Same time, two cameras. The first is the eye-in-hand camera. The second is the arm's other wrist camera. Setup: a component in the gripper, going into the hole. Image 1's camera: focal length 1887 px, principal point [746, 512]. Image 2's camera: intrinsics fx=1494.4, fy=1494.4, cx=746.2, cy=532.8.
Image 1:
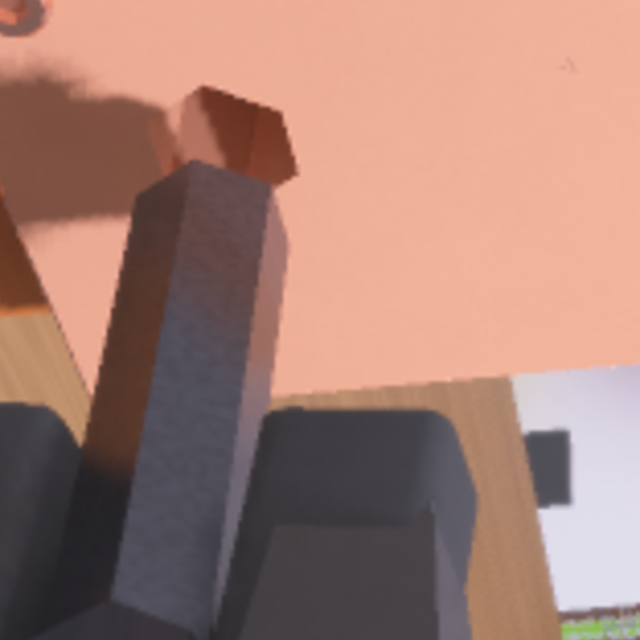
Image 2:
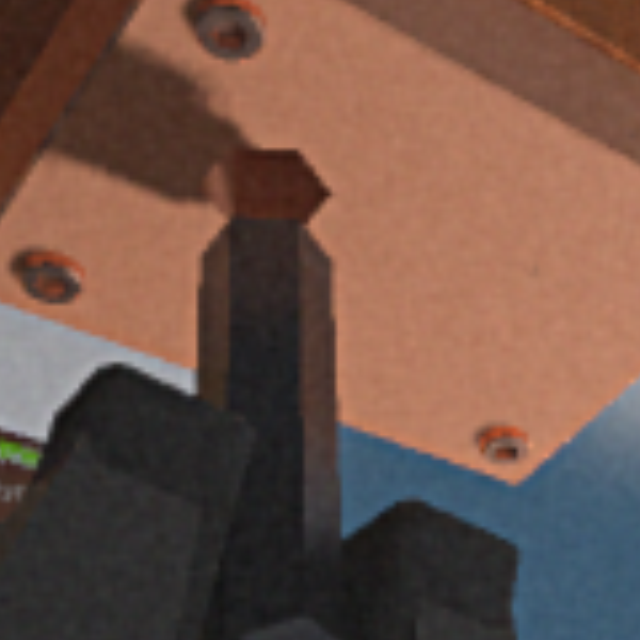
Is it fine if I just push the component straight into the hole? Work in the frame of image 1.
Yes. It's lined up and straight, so guide it straight in.
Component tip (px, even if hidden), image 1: [214, 214]
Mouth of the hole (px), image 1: [223, 148]
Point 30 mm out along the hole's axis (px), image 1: [161, 511]
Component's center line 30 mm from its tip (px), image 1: [148, 606]
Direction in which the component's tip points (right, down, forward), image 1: [-0.08, -0.74, 0.66]
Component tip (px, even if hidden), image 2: [267, 252]
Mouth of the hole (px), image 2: [266, 190]
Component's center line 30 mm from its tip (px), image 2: [267, 605]
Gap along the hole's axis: 6.2 mm
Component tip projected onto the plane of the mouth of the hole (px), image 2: [266, 192]
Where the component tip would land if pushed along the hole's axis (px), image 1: [225, 150]
